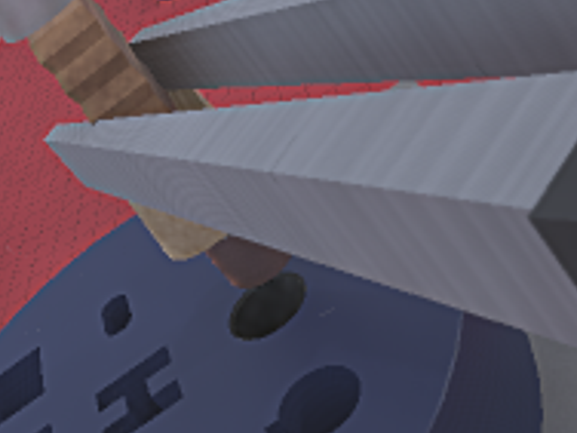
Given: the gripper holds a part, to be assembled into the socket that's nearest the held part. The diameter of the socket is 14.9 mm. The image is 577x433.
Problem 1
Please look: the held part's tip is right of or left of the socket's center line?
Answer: right
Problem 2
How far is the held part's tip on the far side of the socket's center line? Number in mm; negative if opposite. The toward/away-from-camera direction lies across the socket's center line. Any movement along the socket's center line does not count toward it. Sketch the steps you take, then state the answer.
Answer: Tip at [262, 261], socket at [266, 305]
Gap along the axis ≈ 6.5 mm
Pushed straight in, it lands at [282, 285]
Its miss has a component of 6.0 px away from the camera
Scale that way ≈ 3.11 px/mm
Offset = 6.0 / 3.11 = 1.9 mm
Answer: 1.9
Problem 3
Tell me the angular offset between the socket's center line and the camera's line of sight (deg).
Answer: 57°
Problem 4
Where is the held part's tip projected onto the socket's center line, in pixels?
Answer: [246, 281]
